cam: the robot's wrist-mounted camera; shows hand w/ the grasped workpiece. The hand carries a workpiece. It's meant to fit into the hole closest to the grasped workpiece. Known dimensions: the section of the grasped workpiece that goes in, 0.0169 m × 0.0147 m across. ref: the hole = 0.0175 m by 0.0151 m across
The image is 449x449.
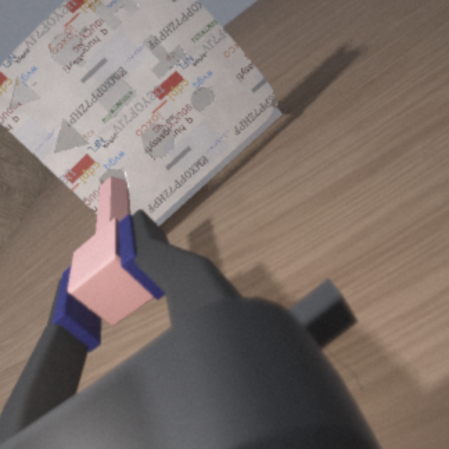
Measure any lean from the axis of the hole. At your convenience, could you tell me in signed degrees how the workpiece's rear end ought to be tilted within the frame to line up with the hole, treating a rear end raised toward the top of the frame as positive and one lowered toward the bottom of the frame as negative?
+11°
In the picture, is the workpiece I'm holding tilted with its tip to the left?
No
